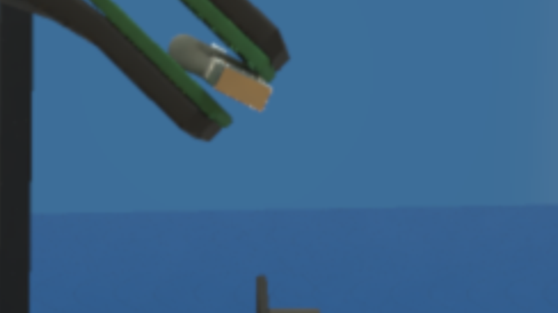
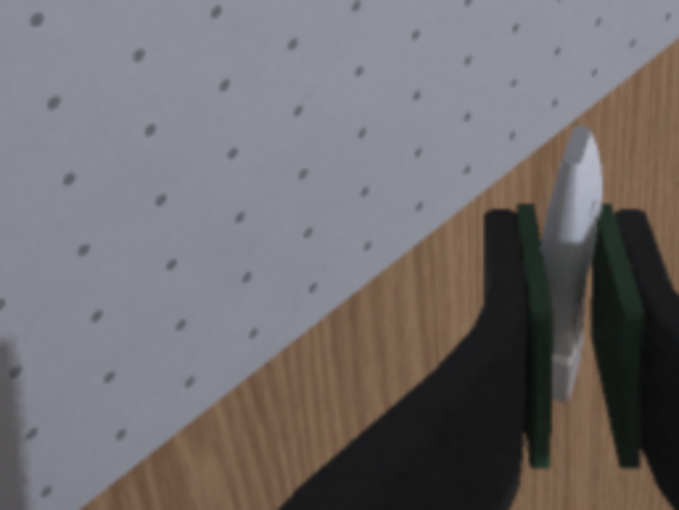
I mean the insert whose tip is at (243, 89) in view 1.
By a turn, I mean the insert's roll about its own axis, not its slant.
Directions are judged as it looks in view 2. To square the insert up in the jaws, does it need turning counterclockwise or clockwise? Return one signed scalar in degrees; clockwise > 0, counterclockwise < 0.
-18
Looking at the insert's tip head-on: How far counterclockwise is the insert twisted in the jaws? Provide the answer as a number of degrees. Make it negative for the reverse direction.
18
